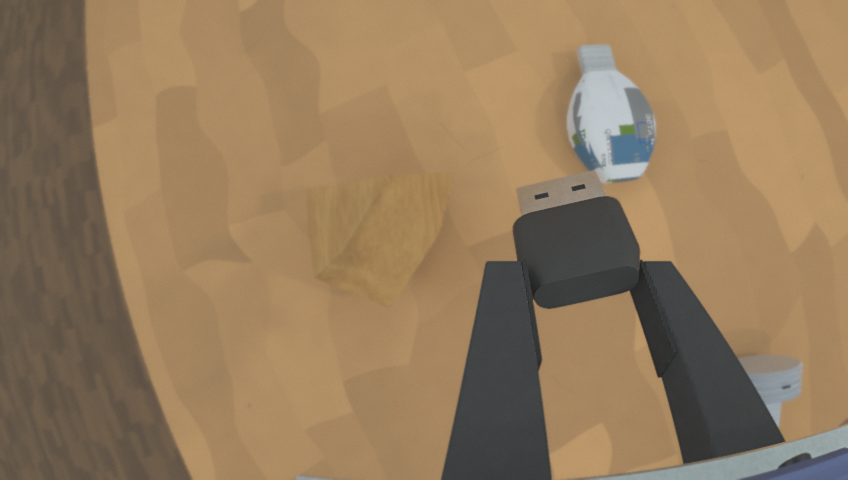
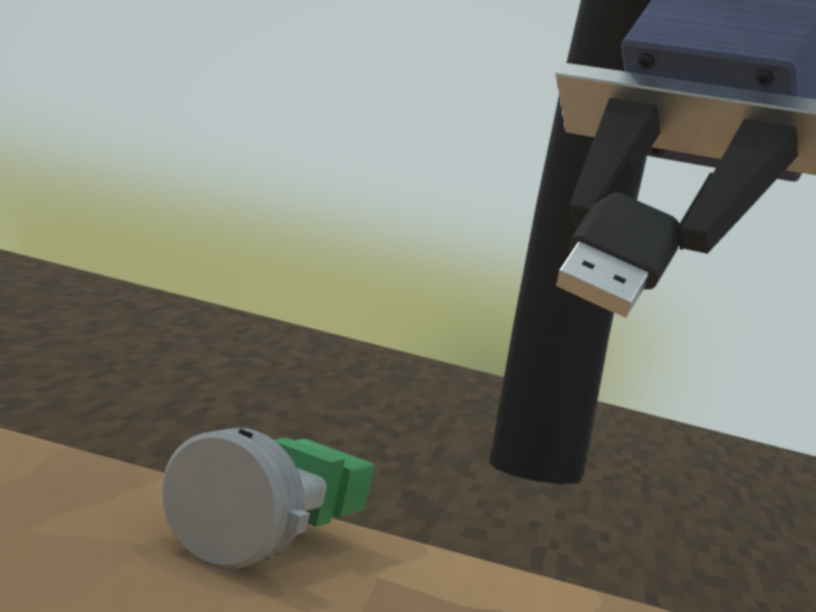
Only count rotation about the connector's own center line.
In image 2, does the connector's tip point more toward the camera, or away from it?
Toward

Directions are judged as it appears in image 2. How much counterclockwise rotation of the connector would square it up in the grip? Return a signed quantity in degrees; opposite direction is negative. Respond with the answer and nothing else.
17

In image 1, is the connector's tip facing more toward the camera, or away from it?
Away
